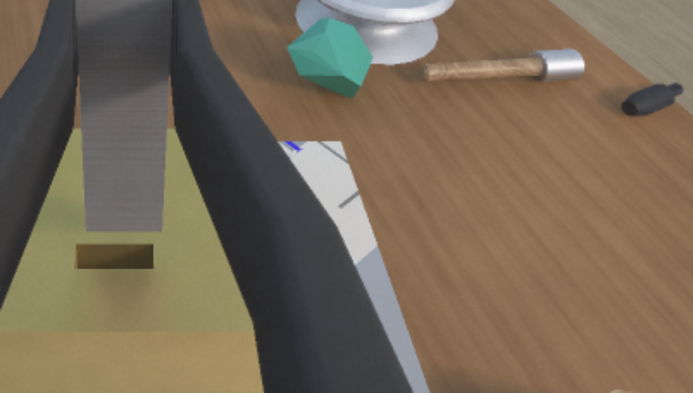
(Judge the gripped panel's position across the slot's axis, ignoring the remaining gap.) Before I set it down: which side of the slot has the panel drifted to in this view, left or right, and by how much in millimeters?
Right, 2.7 millimeters
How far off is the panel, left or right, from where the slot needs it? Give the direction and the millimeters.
2.7 mm right
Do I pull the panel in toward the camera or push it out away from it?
Pull it in toward the camera, 2.1 mm.
